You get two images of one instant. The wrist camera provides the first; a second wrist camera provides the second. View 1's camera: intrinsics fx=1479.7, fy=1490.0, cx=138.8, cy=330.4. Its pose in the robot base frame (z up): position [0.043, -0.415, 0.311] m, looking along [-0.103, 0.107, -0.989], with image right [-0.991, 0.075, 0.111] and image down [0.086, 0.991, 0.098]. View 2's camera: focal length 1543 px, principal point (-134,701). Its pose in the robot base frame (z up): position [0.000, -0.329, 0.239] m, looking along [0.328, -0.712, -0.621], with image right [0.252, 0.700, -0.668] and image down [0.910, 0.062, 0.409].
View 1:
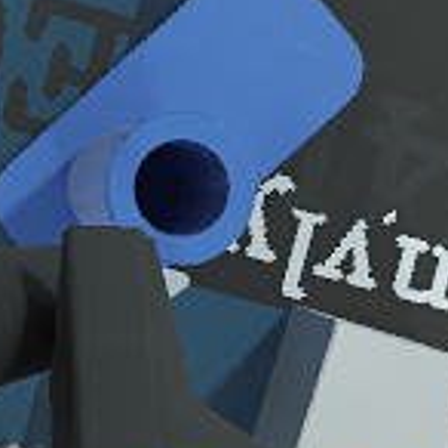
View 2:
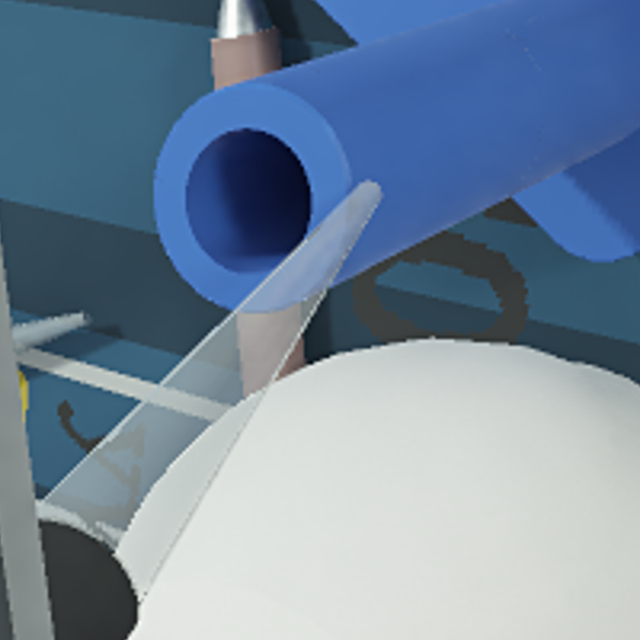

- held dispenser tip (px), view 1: (181,280)
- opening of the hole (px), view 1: (181,188)
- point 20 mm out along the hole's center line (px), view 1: (203,189)
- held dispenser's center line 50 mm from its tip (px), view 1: (81,299)
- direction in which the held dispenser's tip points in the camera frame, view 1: [0.24, -0.07, 0.97]
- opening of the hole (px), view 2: (246,202)
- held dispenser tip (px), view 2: (370,191)
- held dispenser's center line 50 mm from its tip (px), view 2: (87,555)
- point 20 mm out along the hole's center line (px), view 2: (129,250)
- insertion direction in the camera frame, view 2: [0.67, -0.41, 0.62]
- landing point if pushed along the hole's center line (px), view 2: (373,190)
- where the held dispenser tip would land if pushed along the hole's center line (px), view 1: (181,280)
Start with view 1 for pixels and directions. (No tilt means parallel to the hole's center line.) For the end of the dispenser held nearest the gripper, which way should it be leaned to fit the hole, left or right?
right
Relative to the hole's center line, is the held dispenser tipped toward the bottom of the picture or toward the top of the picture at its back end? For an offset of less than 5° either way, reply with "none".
none
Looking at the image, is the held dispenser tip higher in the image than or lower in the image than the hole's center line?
lower
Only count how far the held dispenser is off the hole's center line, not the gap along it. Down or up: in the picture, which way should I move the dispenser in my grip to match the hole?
up
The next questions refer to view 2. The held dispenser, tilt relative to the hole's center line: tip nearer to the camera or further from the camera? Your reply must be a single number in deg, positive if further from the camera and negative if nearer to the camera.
-7
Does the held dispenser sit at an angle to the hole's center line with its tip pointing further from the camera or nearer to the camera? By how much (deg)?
nearer, 7°
